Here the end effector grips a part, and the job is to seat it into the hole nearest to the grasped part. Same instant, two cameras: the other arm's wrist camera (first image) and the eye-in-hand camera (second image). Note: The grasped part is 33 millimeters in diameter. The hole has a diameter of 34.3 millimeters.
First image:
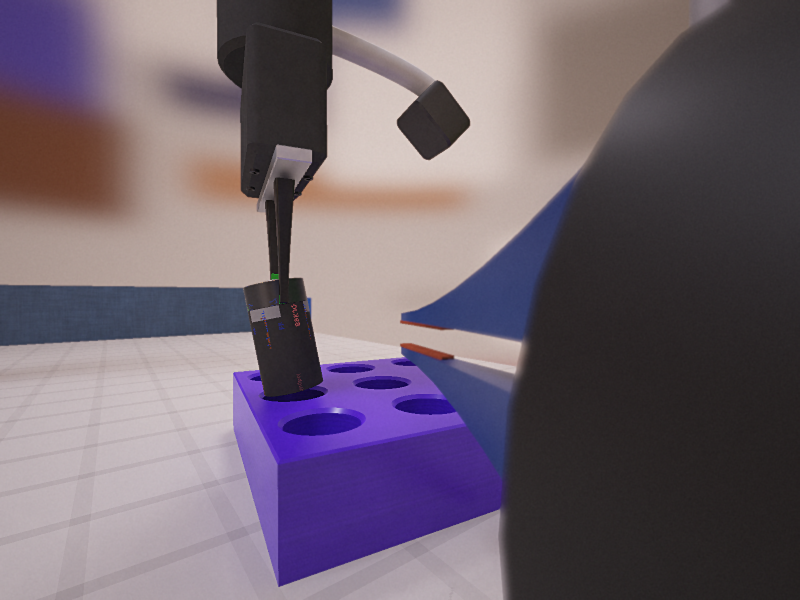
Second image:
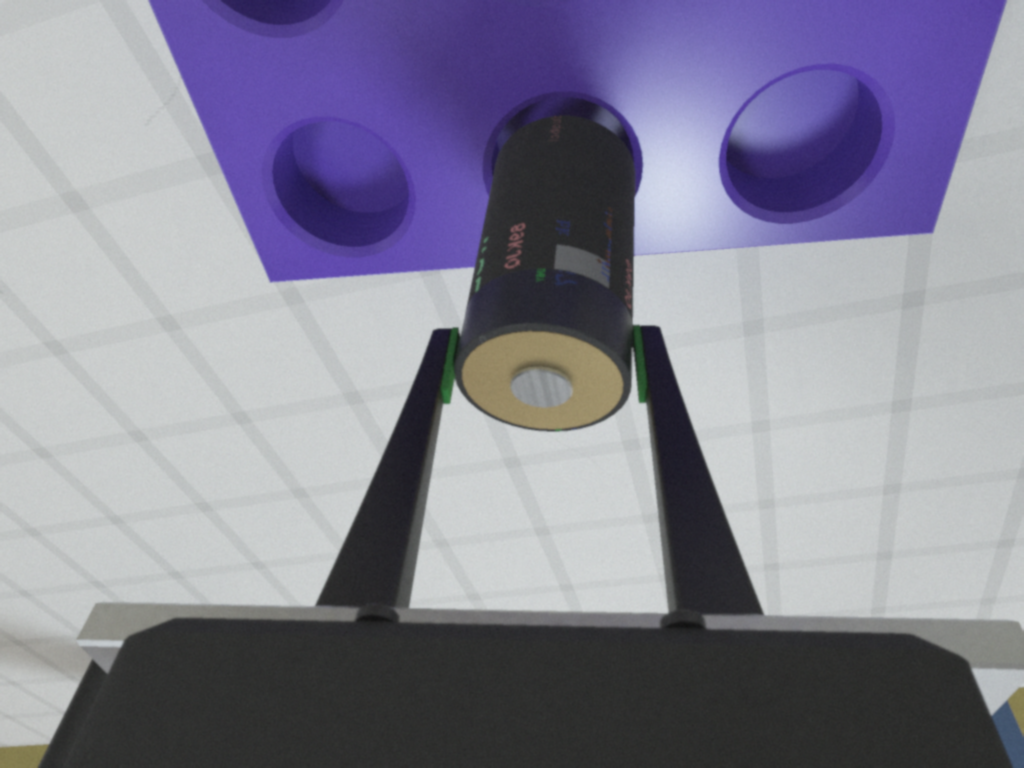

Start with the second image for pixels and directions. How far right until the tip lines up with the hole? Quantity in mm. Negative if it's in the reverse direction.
-0.6
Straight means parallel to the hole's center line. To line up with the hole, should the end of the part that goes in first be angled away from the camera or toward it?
away
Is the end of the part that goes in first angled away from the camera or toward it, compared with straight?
toward
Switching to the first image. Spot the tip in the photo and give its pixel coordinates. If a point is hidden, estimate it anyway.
(294, 387)
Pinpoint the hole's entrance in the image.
(294, 392)
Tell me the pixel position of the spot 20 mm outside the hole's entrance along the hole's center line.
(294, 357)
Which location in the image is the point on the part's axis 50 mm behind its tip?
(277, 301)
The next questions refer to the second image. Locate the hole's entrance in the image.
(562, 172)
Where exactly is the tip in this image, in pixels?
(564, 177)
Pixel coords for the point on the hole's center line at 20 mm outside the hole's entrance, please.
(561, 214)
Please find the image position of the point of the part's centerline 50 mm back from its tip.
(546, 339)
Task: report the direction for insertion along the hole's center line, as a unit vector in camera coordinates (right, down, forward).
[0.06, -0.68, 0.73]
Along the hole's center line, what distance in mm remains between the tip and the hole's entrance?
3.0 mm
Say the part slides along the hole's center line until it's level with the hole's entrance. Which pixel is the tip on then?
(564, 171)
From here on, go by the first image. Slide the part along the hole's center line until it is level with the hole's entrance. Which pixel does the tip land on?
(294, 392)
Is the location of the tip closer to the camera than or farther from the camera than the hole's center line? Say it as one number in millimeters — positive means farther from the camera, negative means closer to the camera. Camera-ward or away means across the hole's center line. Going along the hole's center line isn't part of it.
-0.6
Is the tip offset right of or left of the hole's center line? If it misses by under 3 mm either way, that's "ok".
ok
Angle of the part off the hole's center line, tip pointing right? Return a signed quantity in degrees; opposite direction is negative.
10
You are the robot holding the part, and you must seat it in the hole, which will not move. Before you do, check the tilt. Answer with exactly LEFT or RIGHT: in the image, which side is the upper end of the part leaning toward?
LEFT
